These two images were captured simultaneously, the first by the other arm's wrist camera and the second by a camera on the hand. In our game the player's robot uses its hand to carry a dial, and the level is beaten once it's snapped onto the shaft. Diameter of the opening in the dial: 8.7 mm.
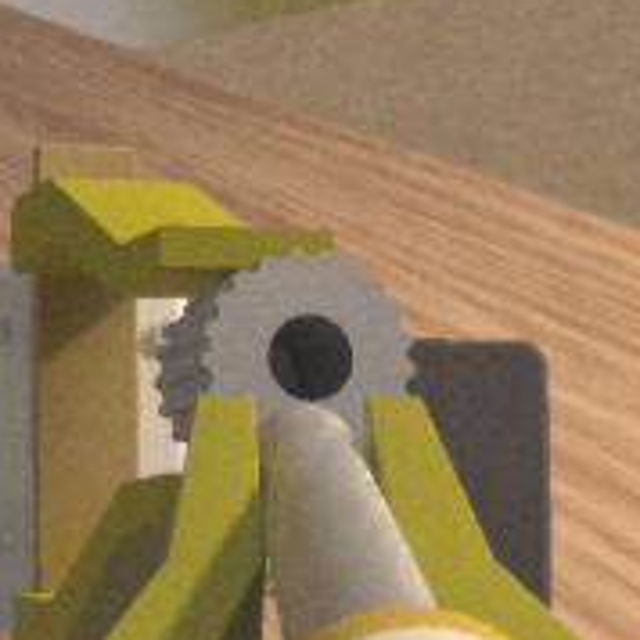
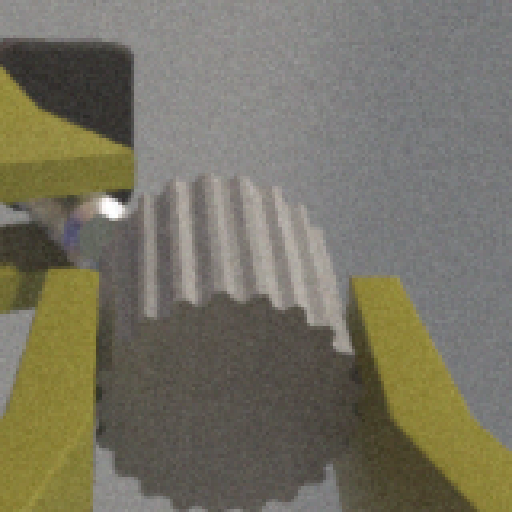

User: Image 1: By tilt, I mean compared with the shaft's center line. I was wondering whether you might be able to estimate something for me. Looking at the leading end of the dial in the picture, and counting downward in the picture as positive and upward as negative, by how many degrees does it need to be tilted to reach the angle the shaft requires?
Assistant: +15°

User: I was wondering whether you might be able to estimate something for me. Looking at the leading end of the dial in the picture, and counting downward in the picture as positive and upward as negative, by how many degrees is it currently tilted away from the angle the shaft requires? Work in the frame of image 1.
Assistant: -15°

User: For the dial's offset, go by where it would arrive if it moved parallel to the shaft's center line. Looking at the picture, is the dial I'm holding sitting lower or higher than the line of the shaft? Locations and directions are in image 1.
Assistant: higher

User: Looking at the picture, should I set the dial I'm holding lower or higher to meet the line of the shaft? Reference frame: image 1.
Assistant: lower

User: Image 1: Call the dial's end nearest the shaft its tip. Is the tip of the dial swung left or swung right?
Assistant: It's swung right.

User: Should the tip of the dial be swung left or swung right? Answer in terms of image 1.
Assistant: It should be swung left.
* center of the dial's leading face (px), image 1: (310, 357)
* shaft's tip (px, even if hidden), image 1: (300, 451)
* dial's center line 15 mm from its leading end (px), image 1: (268, 373)
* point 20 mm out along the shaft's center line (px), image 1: (285, 405)
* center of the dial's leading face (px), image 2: (213, 277)
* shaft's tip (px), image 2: (102, 238)
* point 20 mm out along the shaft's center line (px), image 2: (153, 285)
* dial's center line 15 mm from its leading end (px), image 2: (223, 361)
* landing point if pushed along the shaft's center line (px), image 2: (129, 211)
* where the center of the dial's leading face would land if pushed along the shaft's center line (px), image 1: (338, 413)

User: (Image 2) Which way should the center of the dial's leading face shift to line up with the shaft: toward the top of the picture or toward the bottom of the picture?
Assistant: down

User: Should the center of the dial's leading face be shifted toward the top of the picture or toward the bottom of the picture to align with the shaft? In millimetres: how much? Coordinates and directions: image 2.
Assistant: down, 2.9 mm

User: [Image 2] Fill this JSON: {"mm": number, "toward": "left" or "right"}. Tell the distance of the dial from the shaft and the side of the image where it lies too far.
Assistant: {"mm": 3.1, "toward": "right"}
